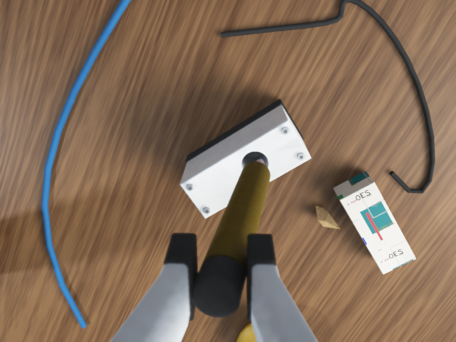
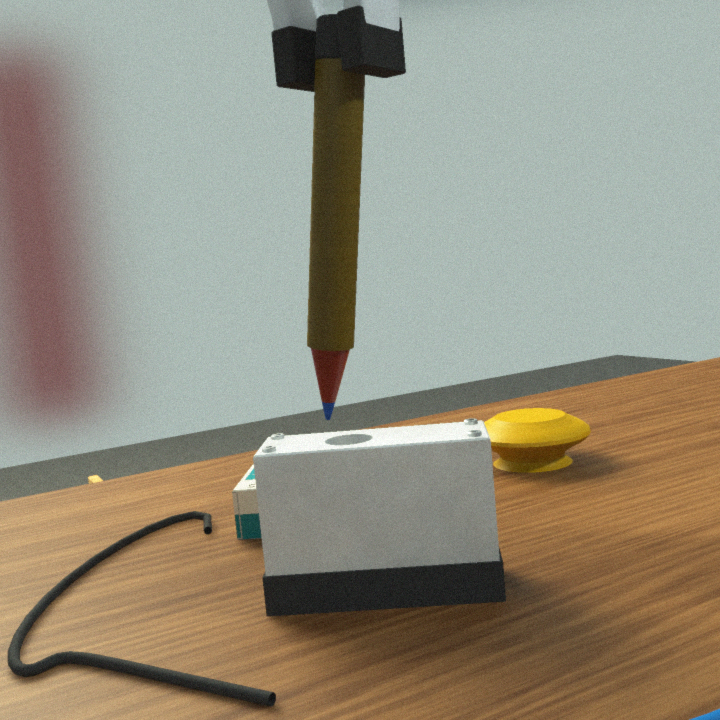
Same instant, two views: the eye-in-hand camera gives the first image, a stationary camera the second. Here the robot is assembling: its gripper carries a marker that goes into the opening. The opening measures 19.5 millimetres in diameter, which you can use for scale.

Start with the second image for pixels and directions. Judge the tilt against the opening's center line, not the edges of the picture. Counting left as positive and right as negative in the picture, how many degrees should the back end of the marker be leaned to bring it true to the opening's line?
7°
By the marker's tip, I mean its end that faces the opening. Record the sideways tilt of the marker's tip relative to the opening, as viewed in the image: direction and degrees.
Left, 7°
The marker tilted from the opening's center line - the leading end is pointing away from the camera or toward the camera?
Away
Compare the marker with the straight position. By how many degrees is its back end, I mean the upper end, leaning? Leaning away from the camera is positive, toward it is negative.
-6°
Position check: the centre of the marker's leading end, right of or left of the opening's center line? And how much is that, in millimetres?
Left, 7 mm
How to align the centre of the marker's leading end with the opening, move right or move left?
Right
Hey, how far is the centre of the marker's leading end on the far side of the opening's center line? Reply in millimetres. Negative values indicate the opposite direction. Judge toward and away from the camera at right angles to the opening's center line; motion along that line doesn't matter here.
-3
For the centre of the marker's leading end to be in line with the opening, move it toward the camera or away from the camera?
Away
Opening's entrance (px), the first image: (255,164)
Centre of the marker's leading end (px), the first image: (261,159)
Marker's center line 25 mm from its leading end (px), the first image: (256,172)
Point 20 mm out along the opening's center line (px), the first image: (256,174)
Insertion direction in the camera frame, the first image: [0.02, -0.35, 0.94]
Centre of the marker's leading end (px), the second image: (327,419)
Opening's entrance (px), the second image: (348,439)
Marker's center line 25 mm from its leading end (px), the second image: (330,357)
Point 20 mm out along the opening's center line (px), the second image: (344,389)
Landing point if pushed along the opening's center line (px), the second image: (330,443)
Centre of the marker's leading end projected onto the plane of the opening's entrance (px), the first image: (260,154)
